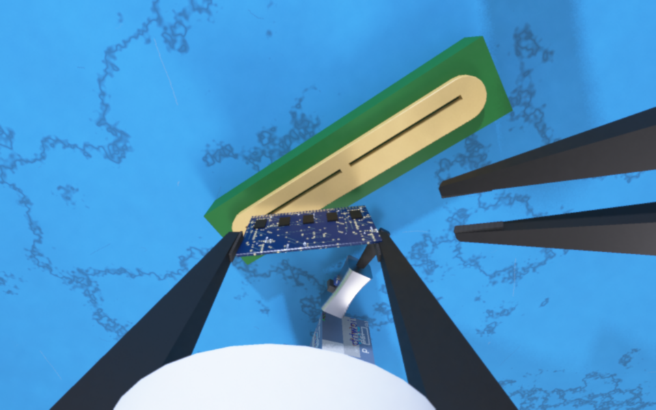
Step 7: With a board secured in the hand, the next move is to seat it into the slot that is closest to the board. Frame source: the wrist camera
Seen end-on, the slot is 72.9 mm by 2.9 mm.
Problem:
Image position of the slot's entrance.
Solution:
(292, 200)
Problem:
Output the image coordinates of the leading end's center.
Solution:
(308, 211)
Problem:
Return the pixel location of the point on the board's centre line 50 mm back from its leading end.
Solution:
(309, 247)
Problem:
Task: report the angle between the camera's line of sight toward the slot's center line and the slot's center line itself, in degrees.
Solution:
25°
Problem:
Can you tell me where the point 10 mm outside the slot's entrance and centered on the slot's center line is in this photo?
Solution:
(290, 207)
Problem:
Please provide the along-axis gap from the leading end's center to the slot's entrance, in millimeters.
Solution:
3 mm
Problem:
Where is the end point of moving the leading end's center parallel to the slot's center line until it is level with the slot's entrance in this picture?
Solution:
(308, 209)
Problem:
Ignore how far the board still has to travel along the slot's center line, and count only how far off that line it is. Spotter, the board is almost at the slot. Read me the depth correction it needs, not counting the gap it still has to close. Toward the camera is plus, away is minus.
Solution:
+5 mm
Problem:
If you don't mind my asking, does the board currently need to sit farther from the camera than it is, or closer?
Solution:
closer
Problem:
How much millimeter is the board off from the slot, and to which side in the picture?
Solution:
11 mm to the right
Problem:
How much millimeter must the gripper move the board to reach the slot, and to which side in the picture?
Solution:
11 mm to the left
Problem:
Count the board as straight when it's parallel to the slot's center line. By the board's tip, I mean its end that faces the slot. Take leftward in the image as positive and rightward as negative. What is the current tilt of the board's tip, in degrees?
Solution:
2°
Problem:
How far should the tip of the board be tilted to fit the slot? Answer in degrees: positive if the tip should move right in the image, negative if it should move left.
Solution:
+2°
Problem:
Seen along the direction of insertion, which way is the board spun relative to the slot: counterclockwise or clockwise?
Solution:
It's spun clockwise.
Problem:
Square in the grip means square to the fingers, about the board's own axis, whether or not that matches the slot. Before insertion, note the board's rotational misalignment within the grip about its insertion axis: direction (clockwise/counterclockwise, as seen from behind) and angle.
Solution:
Counterclockwise, 5°
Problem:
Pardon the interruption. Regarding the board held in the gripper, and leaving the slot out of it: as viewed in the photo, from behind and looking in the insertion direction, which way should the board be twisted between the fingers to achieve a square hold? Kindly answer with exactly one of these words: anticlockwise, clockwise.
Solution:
clockwise
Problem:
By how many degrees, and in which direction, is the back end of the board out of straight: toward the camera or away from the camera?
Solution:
6°, toward the camera
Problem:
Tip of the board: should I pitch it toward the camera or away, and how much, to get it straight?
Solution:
Toward, 6°
